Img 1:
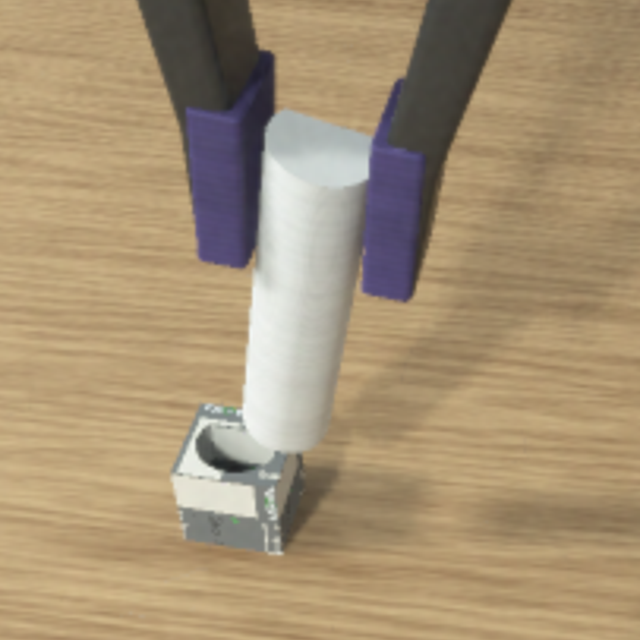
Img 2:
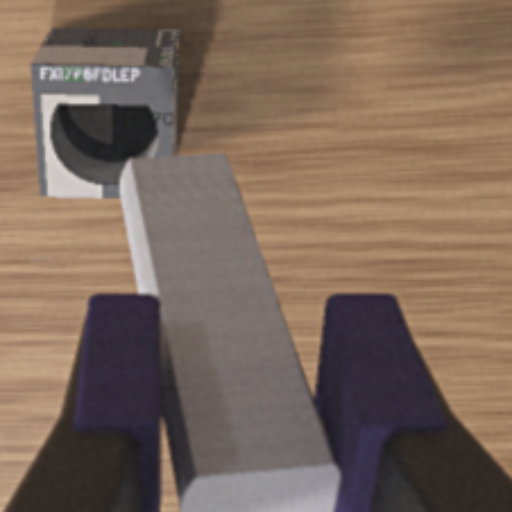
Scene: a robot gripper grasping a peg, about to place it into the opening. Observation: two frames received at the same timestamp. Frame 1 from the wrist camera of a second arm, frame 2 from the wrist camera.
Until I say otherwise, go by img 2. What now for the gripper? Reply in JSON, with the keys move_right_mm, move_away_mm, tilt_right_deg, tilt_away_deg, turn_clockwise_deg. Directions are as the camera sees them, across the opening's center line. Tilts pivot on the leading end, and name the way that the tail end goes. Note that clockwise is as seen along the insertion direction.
{"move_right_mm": -15.9, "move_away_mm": -0.7, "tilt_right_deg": -13, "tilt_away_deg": -6, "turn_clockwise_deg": 0}
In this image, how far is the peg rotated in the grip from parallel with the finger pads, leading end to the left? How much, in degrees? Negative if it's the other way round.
7
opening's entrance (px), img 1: (236, 443)
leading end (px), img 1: (286, 417)
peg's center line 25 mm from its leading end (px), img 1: (296, 346)
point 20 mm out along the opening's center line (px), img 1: (228, 381)
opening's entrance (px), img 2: (103, 134)
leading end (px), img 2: (176, 184)
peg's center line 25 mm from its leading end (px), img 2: (197, 262)
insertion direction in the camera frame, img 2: [0.07, -0.57, 0.82]
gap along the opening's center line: 14.7 mm
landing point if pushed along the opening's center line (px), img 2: (180, 154)
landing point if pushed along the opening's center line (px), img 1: (290, 462)
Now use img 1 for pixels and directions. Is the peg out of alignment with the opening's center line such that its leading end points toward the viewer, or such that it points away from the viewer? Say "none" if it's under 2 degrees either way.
away
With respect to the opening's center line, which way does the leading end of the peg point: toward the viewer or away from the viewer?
away
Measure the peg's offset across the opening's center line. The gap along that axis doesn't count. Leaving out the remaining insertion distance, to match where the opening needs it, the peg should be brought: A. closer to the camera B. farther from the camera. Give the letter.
B
